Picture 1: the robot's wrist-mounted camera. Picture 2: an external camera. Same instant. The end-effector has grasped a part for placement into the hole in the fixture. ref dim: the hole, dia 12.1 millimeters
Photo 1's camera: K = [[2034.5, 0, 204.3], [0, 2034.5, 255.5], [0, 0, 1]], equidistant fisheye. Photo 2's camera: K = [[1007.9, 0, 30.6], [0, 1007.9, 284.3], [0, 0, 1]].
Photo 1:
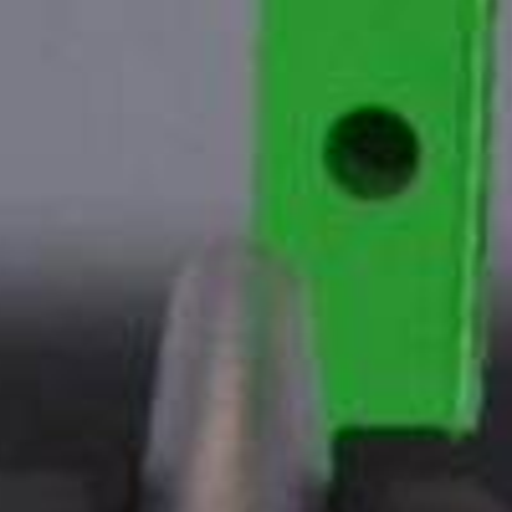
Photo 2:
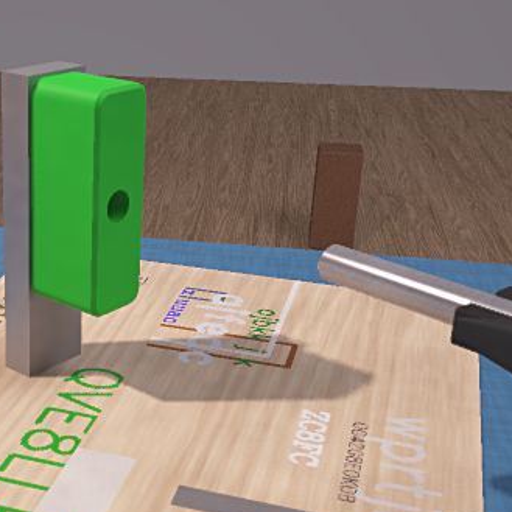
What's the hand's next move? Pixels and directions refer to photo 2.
Tilt the part's rear end 3 deg up in the image and 8 deg away from the camera, pivoting on its tip. Shift the part 1.3 mm down in the image and 3.3 mm toward the camera. Then guide it straight in.
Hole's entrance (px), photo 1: (371, 153)
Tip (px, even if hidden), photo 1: (238, 300)
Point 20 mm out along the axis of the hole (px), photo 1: (355, 181)
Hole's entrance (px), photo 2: (118, 206)
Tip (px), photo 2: (327, 260)
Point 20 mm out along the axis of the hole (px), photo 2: (162, 218)
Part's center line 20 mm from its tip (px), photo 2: (382, 279)
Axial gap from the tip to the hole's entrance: 81.1 mm
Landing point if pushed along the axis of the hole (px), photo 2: (124, 204)
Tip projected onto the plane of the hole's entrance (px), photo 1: (342, 152)
